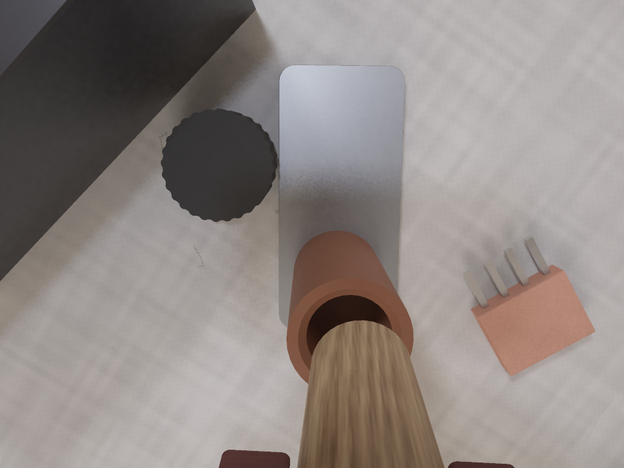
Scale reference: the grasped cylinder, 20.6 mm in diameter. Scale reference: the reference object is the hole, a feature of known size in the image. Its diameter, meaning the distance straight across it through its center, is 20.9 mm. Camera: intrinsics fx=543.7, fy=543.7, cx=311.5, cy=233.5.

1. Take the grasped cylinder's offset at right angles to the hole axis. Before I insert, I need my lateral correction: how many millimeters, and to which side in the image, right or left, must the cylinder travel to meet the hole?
1.0 mm, left
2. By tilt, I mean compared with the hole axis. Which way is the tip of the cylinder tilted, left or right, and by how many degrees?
Right, 3.2 degrees
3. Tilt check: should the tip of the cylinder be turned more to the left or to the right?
left
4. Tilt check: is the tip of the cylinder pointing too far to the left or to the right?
right
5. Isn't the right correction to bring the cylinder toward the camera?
No
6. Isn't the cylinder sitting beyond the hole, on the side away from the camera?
No
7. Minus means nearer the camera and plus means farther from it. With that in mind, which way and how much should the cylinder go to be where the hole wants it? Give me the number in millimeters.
+0.7 mm
